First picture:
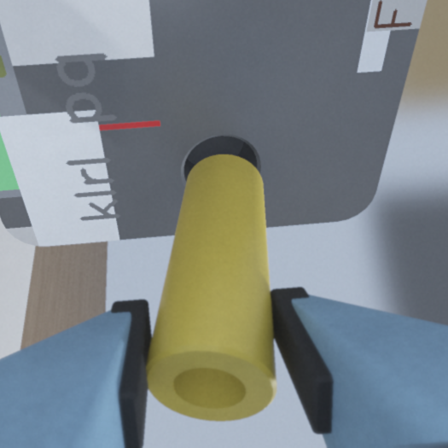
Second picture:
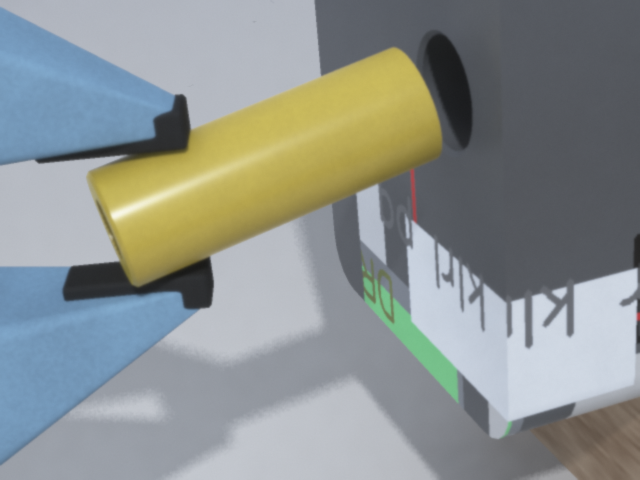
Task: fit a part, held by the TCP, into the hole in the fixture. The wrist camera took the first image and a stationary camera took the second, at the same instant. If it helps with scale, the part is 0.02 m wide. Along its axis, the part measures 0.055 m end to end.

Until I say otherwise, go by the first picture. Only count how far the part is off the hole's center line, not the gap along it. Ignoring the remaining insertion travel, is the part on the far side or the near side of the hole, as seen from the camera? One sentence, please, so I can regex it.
It is on the far side.

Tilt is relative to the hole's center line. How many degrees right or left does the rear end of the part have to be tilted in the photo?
10.7° right.
